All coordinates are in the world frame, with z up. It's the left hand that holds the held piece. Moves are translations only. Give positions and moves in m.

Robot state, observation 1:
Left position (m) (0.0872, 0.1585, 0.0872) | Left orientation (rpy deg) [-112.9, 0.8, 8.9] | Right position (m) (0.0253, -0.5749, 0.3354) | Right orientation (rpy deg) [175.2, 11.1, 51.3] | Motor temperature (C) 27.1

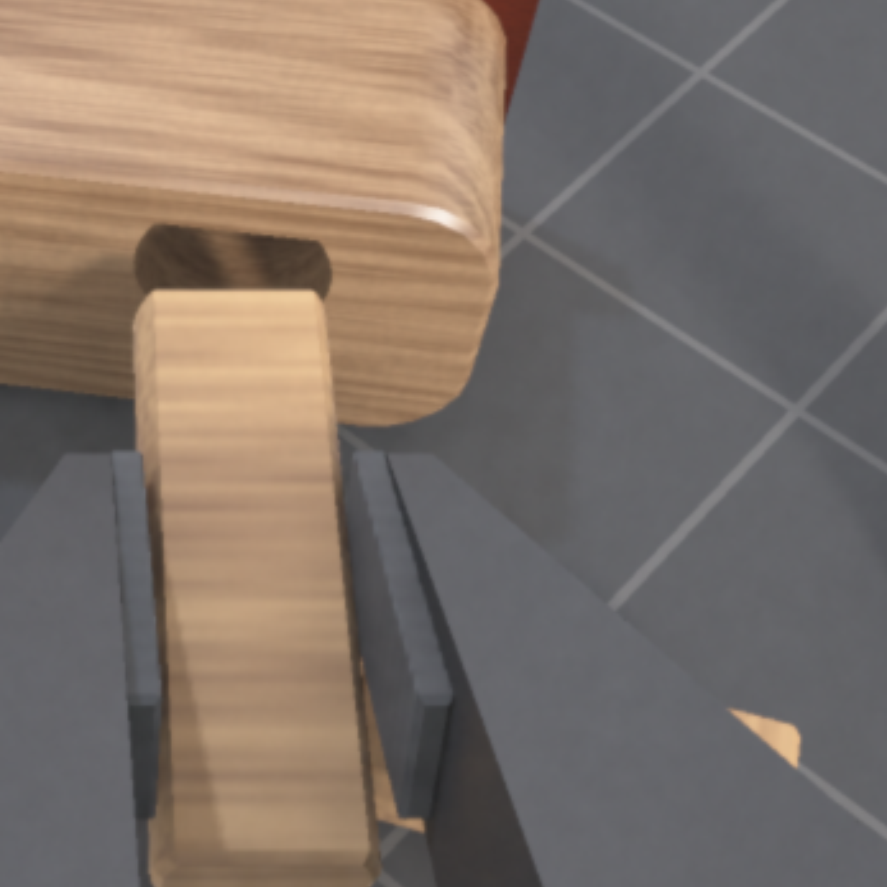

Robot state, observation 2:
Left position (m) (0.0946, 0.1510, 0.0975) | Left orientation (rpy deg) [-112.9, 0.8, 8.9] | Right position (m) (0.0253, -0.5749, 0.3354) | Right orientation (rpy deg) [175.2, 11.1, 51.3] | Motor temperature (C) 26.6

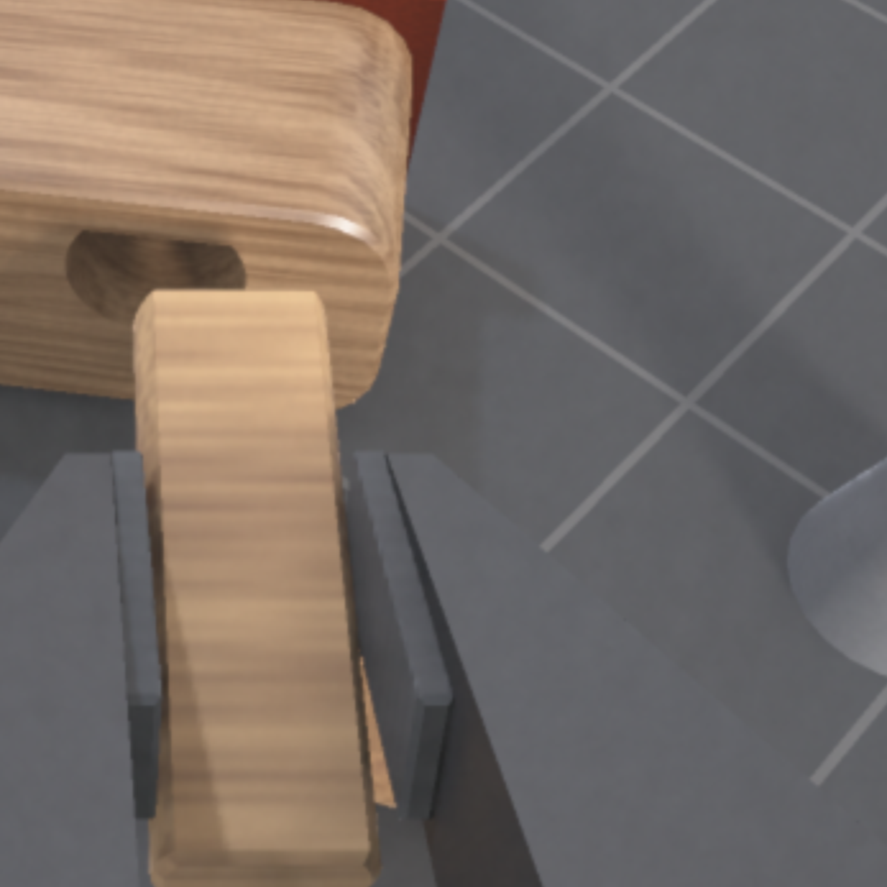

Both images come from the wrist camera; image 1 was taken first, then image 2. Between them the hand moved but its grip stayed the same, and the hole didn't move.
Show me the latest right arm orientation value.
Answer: [175.2, 11.1, 51.3]
